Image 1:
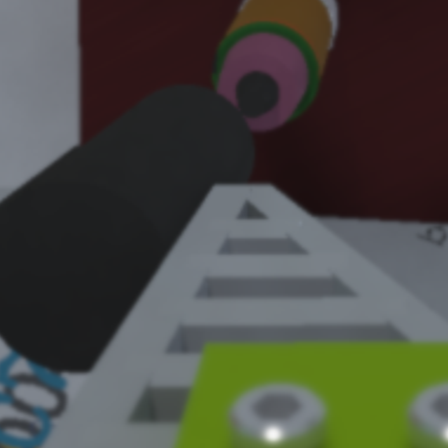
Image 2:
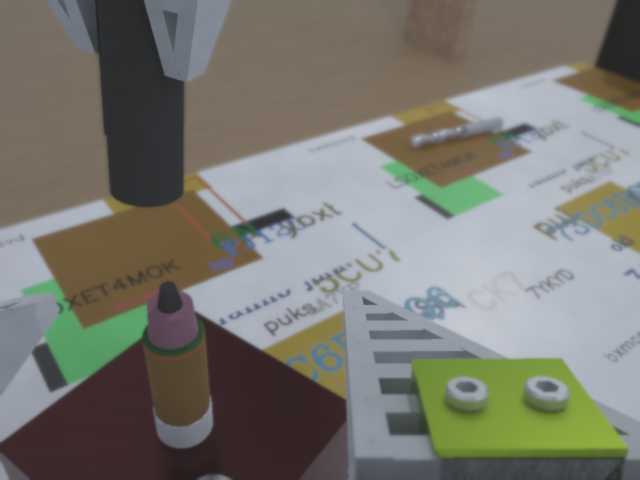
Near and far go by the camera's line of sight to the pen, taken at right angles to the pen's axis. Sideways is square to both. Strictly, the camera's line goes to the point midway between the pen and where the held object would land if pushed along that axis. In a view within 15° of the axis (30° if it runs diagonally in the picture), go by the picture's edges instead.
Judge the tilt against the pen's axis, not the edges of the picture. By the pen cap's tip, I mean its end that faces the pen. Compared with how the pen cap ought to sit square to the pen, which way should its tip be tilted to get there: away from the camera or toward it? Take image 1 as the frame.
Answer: Toward it
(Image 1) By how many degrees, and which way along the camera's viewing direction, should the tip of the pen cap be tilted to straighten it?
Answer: 6° toward the camera
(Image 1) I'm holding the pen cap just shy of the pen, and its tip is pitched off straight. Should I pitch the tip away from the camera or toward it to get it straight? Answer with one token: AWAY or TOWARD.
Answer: TOWARD
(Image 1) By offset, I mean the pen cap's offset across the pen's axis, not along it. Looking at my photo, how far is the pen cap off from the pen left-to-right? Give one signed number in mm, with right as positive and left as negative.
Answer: -4.3 mm
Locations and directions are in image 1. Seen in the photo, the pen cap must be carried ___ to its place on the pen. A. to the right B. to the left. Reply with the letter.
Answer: A
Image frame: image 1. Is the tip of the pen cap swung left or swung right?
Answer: It's swung right.
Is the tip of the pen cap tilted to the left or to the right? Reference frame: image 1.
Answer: The tip is tilted to the right.
